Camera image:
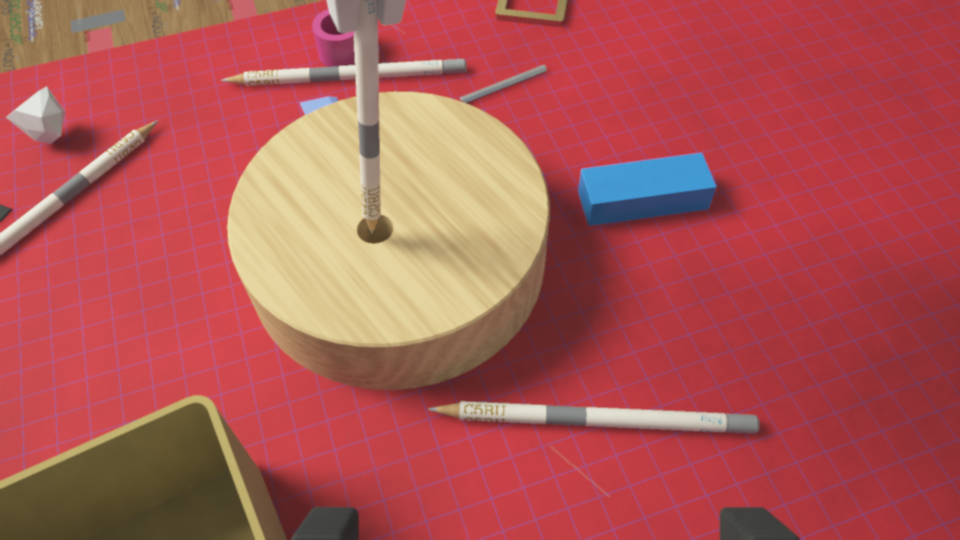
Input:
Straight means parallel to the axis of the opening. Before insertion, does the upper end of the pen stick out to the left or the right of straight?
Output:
right
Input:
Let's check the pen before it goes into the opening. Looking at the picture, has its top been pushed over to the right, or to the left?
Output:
Right
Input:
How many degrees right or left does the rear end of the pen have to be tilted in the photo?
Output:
6° left.
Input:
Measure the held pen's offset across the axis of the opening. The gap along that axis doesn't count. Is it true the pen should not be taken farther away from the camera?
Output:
No
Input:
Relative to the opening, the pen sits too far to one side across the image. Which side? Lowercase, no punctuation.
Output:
left
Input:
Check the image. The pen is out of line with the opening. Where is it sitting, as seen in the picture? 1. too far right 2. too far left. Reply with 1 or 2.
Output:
2
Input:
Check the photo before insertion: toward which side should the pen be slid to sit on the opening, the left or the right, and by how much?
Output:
The right, 1 mm
